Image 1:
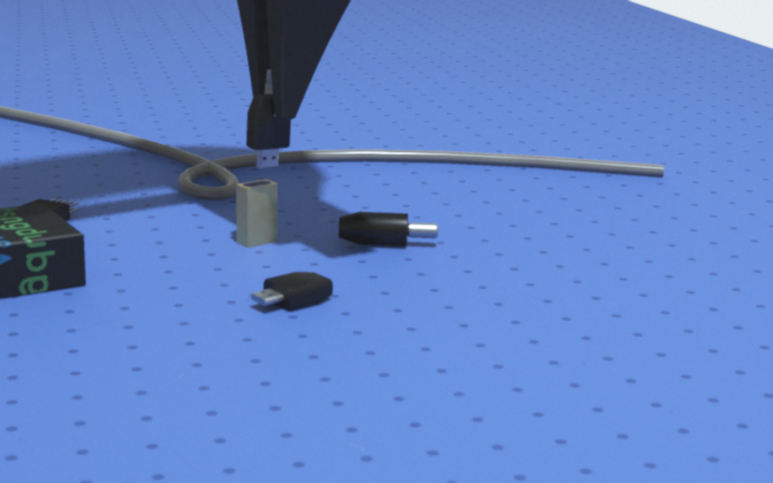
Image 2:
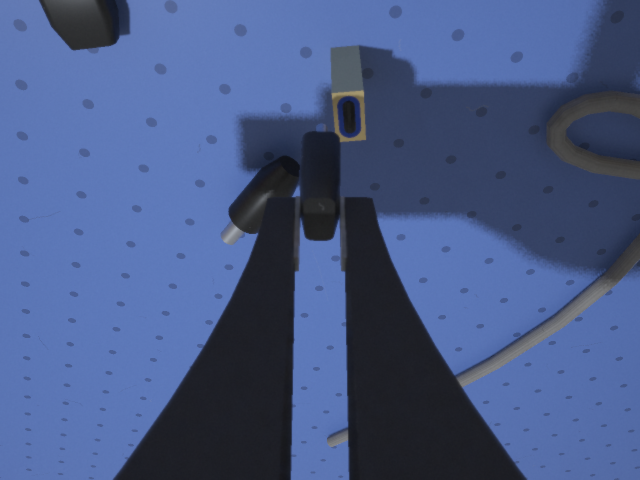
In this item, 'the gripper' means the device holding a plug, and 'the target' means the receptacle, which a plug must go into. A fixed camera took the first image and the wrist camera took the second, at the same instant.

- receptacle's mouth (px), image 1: (256,183)
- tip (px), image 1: (267,166)
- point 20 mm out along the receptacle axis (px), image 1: (256,128)
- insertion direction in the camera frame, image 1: [-0.02, 0.95, 0.30]
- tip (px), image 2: (321,139)
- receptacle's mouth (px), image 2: (349,117)
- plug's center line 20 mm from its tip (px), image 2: (319,201)
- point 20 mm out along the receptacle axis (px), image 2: (353,171)
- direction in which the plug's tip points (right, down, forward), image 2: [0.02, -0.73, 0.68]
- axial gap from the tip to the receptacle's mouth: 7.6 mm
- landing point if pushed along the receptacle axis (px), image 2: (321,119)
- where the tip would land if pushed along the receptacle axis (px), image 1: (267,187)

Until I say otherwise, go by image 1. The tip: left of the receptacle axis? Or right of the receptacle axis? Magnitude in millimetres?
right, 3.6 mm

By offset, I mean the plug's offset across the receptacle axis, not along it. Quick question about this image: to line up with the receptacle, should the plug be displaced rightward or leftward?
It should be displaced leftward.

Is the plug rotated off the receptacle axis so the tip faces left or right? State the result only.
left

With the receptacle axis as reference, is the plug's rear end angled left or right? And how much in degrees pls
right, 2°

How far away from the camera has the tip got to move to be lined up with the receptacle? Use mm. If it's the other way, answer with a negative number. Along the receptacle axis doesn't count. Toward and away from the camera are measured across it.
5.2

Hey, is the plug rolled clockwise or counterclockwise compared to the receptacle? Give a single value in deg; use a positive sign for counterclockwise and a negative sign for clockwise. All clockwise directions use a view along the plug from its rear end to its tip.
-6
